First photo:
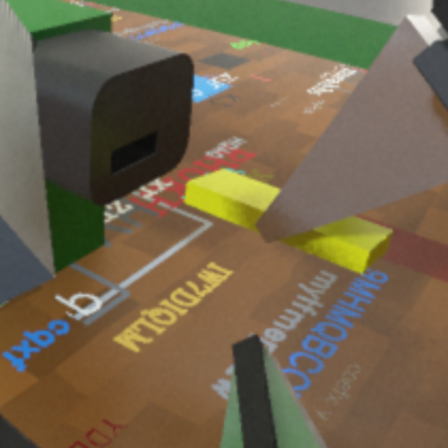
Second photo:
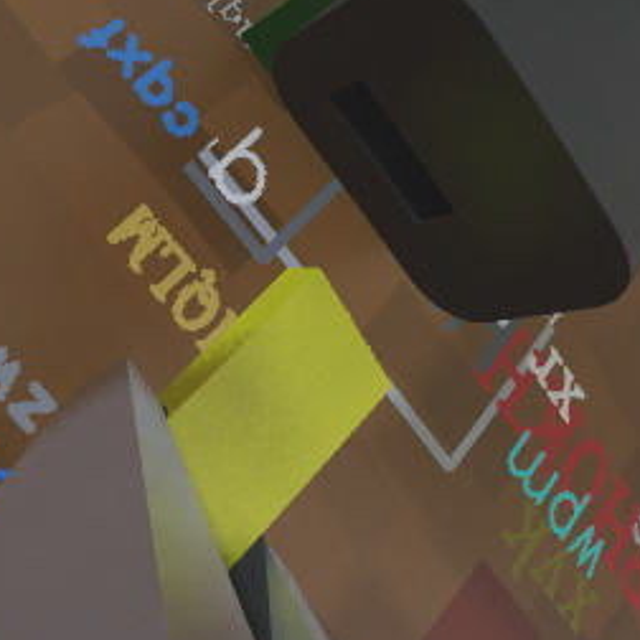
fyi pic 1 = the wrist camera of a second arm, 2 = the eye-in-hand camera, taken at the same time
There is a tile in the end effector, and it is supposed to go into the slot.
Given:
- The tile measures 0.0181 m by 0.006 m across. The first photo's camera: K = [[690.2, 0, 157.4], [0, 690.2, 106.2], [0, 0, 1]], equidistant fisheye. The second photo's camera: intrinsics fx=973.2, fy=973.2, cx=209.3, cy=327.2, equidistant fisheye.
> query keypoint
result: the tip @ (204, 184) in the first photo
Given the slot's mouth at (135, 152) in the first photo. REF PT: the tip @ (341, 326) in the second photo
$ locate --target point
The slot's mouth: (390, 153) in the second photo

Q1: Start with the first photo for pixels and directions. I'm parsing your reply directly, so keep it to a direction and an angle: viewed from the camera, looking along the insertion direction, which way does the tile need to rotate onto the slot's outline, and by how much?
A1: counterclockwise 9°
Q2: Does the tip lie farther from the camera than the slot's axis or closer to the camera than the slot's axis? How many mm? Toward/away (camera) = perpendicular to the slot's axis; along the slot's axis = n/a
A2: farther, 16.5 mm
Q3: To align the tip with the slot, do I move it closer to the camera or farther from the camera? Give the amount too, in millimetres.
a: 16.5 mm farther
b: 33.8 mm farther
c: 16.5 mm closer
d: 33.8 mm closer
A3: c
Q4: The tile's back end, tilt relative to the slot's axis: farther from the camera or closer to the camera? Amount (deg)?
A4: 0°
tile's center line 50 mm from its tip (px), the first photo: (375, 250)
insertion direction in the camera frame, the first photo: [-0.79, -0.27, 0.55]
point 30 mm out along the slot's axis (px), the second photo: (218, 322)
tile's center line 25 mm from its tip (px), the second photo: (202, 474)
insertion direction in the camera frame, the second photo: [0.66, -0.64, 0.39]
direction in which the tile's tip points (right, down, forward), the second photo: [0.66, -0.64, 0.39]
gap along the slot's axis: 13.5 mm
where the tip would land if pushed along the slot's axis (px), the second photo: (405, 257)
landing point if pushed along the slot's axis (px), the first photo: (164, 169)
